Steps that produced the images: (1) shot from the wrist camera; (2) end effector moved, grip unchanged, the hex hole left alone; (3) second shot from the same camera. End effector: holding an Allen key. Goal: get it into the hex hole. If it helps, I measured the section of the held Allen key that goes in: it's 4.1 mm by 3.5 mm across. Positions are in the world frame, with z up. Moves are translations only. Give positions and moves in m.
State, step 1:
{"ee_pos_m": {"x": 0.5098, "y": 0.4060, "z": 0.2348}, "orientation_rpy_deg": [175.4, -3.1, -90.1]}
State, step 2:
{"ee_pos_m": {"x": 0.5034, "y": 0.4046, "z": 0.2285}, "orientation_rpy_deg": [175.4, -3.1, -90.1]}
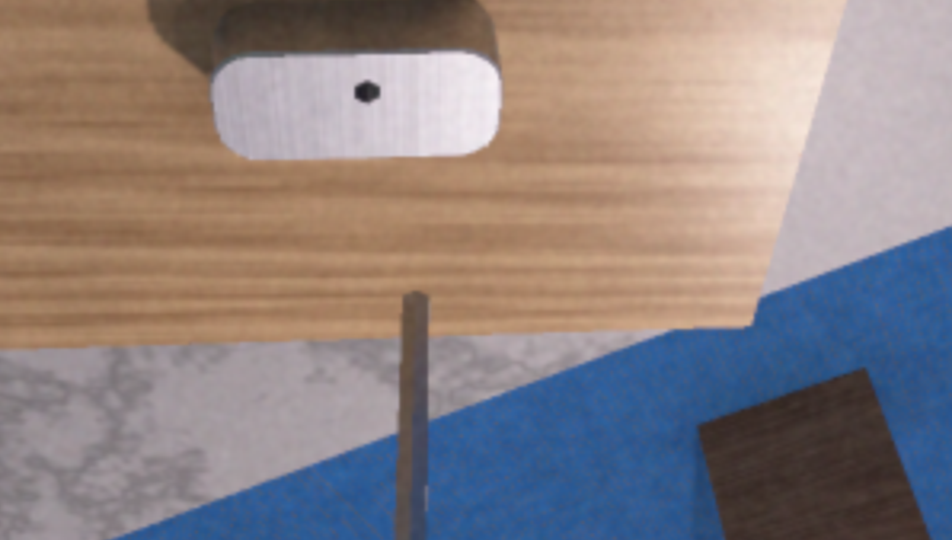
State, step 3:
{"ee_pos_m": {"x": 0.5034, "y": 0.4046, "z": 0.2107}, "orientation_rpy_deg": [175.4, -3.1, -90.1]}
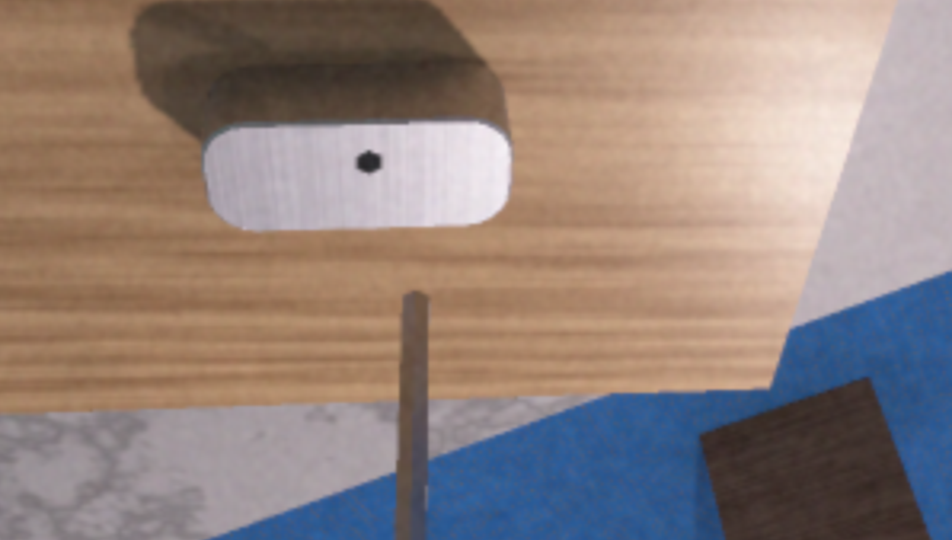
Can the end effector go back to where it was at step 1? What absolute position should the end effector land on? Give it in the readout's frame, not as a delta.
{"x": 0.5098, "y": 0.4060, "z": 0.2348}

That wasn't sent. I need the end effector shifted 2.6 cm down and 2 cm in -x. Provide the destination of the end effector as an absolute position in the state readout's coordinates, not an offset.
{"x": 0.4834, "y": 0.4046, "z": 0.1847}
